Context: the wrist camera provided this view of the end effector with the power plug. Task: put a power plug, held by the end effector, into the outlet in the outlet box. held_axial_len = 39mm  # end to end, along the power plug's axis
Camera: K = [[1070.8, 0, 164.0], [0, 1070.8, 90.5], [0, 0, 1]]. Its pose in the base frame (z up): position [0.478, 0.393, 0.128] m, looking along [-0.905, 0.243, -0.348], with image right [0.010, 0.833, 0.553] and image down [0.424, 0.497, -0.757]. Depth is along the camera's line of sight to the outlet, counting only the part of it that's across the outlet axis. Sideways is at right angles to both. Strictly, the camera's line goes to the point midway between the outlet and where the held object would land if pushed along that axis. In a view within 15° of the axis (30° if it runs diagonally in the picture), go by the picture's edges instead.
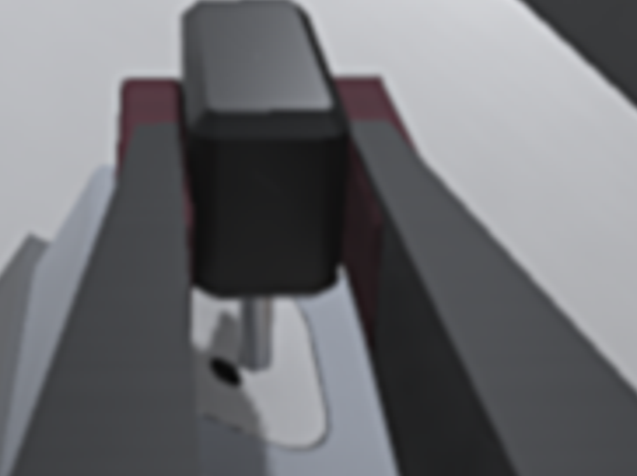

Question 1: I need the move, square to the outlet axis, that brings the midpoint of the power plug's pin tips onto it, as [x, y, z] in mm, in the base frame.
[-2.3, -1.5, -0.1]
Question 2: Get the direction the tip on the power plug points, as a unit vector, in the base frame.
[0.01, 0.56, -0.83]
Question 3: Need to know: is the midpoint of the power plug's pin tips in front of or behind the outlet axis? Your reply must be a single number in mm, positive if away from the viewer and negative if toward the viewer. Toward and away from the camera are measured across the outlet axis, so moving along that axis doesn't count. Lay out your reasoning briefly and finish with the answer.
Tip at x=248, y=318, outlet at x=221, y=325
Gap along the axis ≈ 4.2 mm
Pushed straight in, it lands at x=232, y=340
Its miss has a component of 5.5 px toward the viewer
Scale that way ≈ 3.77 px/mm
Offset = 5.5 / 3.77 = 1.5 mm
So: -1.5
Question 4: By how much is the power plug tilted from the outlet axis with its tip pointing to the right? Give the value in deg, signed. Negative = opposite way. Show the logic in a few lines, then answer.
Tip at x=248, y=318
30 mm back along its center line: x=254, y=114
If it were straight, that would be at x=374, y=142
The difference has a component of 112.8 px to the left
At about 8.27 px/mm, that's 112.8 / 8.27 = 13.6 mm
Its tail end leans asin(13.6 / 30) = 27° that way, so its tip points to the right
So: 27
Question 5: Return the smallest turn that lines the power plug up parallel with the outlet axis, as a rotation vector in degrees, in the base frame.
[-30, 1, 0]
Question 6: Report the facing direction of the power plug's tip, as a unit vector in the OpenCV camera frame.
[0.01, 0.91, 0.41]
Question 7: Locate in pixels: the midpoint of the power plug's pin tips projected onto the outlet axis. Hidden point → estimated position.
x=237, y=303
